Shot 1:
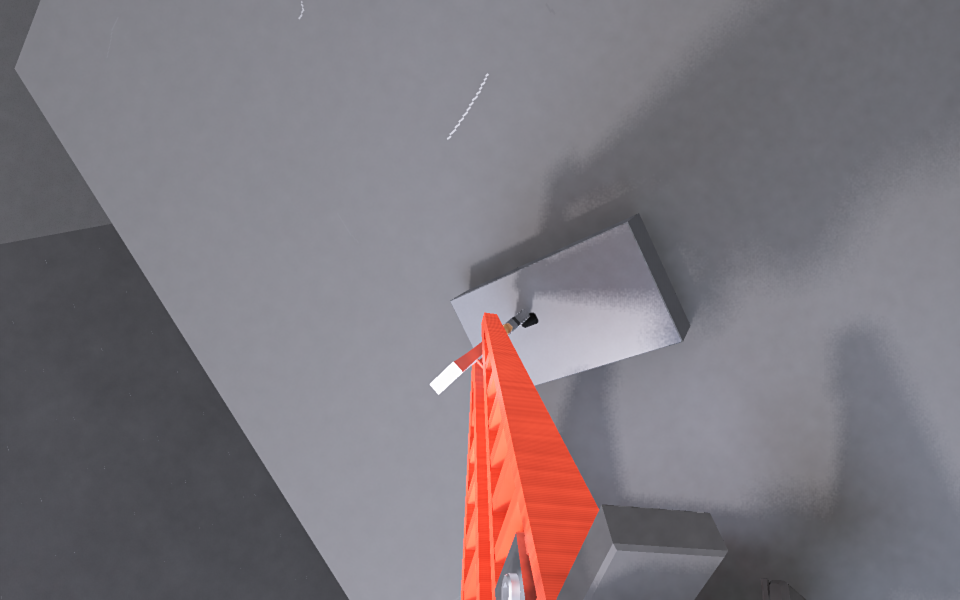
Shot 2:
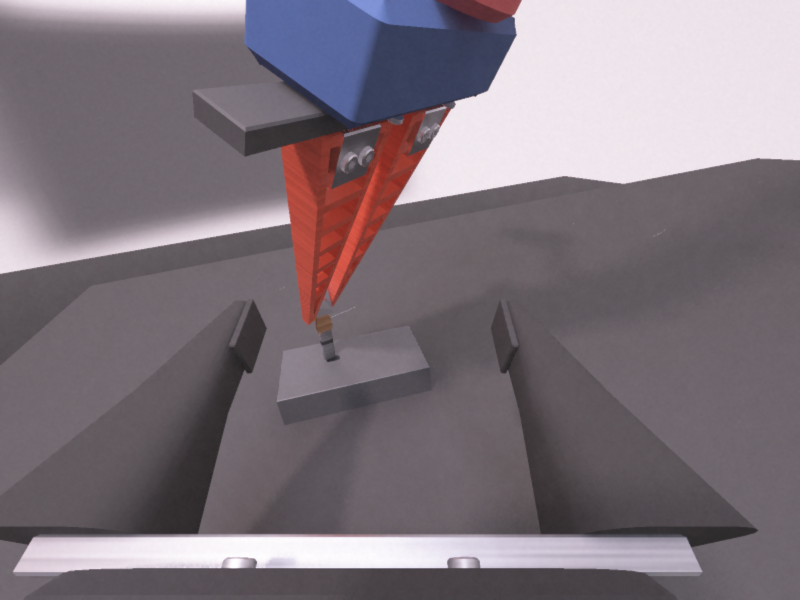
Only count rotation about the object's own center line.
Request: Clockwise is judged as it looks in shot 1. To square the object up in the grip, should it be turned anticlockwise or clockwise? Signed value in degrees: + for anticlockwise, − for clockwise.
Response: 25.8
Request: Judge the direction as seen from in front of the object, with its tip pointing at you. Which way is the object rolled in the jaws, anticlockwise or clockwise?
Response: anticlockwise
